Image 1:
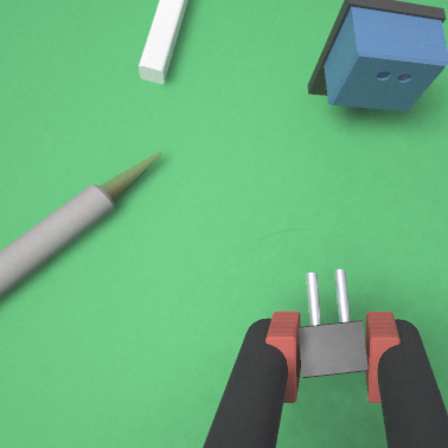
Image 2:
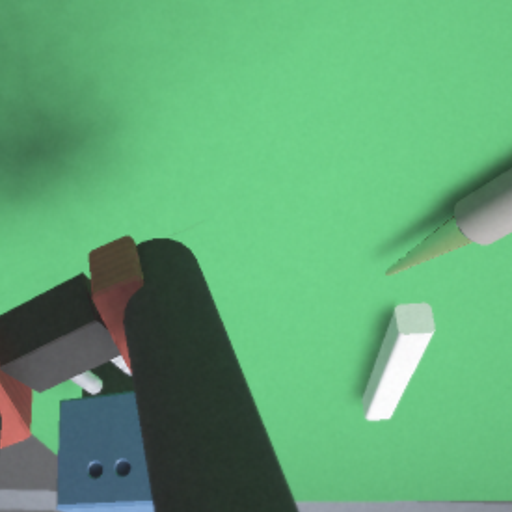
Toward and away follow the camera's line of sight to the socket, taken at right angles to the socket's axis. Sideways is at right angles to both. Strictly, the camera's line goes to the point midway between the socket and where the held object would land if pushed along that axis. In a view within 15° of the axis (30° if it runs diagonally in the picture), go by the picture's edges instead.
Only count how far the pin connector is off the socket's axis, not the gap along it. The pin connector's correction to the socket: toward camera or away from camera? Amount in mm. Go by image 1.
Away from camera, 11.1 mm.

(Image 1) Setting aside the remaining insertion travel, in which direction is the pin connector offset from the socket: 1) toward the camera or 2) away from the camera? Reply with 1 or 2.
1

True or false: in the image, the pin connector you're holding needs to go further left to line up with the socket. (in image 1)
False

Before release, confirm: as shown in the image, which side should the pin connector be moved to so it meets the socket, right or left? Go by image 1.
Right

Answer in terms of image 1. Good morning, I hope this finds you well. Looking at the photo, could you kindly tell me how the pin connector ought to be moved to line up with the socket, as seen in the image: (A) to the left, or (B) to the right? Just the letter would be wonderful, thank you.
B
